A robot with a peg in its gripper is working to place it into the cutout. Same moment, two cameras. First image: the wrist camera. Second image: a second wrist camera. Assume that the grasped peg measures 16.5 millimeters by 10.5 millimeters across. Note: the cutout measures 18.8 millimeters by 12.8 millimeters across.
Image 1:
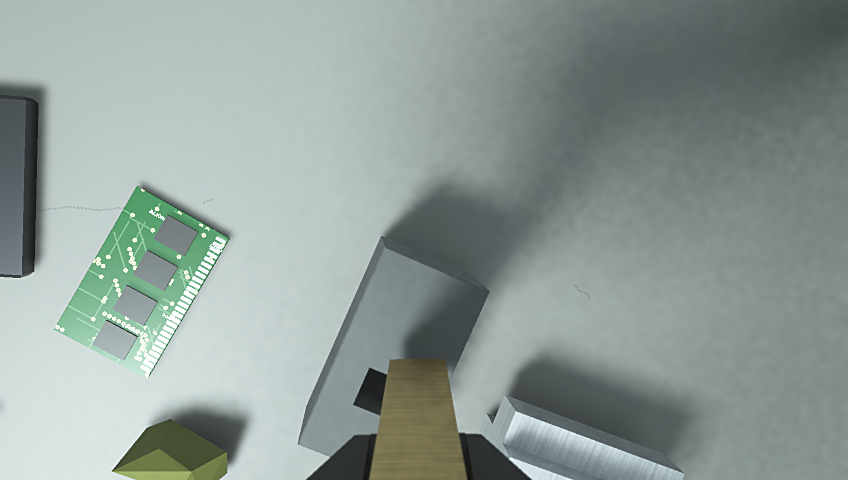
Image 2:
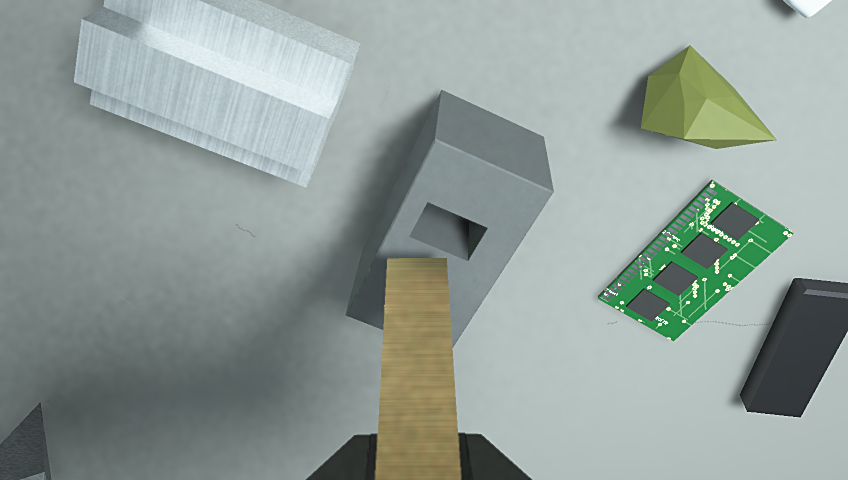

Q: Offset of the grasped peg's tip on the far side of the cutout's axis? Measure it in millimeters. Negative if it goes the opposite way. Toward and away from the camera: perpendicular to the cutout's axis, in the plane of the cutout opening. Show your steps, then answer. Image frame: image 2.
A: Image 2: tip at (417, 273), cutout at (448, 232)
Image 1: tip at (417, 376), cutout at (389, 397)
Let g be the gap along the axis, d the offset away from image 2's camera, and s the offset to the right in image 2
s ≈ -7.5 mm
In image 2 it looks 12.1 mm out along the axis: 0.53 g + 0.84 d + 0.03 s = 12.1
In image 1 it looks -4.8 mm out along the axis: 0.32 g - 0.93 d - 0.19 s = -4.8
Solving: g = 8.2 mm, d = 9.5 mm
Answer: +9.5
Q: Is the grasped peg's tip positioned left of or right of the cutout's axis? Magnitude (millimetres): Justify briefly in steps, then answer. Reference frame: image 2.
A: Tip at (417, 273), cutout at (448, 232)
Gap along the axis ≈ 8.2 mm
Pushed straight in, it lands at (419, 256)
Its miss has a component of 26.1 px left
Scale that way ≈ 3.47 px/mm
Offset = 26.1 / 3.47 = 7.5 mm
Answer: Left, 7.5 mm
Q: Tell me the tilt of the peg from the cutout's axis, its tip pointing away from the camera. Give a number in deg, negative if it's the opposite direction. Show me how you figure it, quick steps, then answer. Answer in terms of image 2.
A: Tip at (417, 273)
50 mm back along its center line: (417, 410)
If it were straight, that would be at (399, 404)
The difference has a component of 4.5 px away from the camera
At about 3.17 px/mm, that's 4.5 / 3.17 = 1.4 mm
Its back end leans asin(1.4 / 50) = 2° that way, so its tip points towards the camera
Answer: -2
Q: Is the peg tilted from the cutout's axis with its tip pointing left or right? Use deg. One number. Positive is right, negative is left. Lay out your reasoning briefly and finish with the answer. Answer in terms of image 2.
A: Tip at (417, 273)
50 mm back along its center line: (417, 410)
If it were straight, that would be at (399, 404)
The difference has a component of 18.9 px right
At about 4.5 px/mm, that's 18.9 / 4.5 = 4.2 mm
Its back end leans asin(4.2 / 50) = 5° that way, so its tip points left
Answer: -5
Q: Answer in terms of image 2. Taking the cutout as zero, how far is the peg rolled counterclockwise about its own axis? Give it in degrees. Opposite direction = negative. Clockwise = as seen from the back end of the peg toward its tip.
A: +24
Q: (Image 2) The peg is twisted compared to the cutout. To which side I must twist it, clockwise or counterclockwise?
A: Clockwise
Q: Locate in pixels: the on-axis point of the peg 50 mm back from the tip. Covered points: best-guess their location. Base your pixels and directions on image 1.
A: (417, 433)
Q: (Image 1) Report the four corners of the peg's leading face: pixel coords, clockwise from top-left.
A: (389, 359), (445, 358), (445, 393), (390, 394)
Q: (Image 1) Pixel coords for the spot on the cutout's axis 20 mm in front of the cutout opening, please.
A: (391, 420)
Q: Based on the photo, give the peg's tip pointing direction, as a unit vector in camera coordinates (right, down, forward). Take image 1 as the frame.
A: [-0.01, -0.06, 1.00]
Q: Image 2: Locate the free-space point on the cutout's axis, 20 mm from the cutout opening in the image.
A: (445, 273)
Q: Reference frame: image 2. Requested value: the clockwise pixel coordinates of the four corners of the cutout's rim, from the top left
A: (427, 201), (488, 227), (468, 261), (409, 236)
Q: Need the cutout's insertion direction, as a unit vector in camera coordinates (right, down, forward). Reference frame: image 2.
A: [0.07, -0.54, 0.84]
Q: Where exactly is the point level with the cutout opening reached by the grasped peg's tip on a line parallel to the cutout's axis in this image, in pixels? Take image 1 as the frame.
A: (415, 368)
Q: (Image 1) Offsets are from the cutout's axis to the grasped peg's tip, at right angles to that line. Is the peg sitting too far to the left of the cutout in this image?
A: No
